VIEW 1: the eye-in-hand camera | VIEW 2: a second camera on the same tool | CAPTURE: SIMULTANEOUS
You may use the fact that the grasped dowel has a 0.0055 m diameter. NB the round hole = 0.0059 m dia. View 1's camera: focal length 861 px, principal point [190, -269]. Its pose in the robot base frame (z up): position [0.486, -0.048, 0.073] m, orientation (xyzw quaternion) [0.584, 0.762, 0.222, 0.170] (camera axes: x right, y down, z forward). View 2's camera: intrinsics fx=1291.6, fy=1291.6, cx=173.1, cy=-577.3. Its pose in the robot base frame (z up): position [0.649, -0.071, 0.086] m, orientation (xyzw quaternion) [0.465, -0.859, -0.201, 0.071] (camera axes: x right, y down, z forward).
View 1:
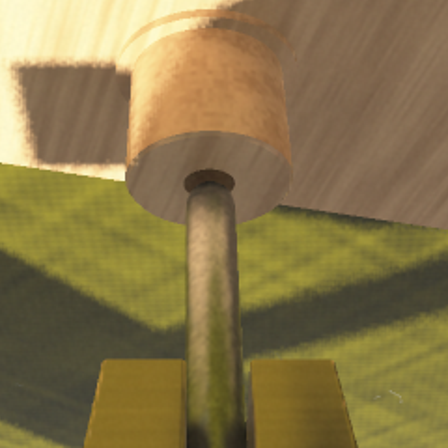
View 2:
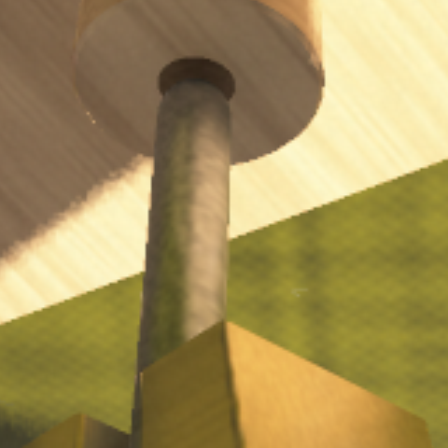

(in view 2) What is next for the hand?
It's lined up and straight, so guide it straight in.
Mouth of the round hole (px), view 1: [209, 183]
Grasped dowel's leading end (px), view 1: [210, 185]
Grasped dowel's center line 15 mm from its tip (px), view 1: [213, 332]
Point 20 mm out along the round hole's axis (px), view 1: [213, 390]
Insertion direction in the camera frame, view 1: [0.00, -0.54, 0.84]
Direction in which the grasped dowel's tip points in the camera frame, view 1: [-0.01, -0.53, 0.85]
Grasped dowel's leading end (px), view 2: [195, 87]
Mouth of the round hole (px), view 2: [196, 84]
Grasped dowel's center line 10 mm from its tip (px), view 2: [188, 216]
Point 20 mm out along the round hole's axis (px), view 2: [180, 369]
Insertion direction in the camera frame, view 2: [0.06, -0.41, 0.91]
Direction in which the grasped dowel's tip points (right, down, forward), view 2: [0.06, -0.42, 0.91]
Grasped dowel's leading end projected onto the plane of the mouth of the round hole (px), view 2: [196, 85]
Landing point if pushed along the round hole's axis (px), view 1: [210, 183]

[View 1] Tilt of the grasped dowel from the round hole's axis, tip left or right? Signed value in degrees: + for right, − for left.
0
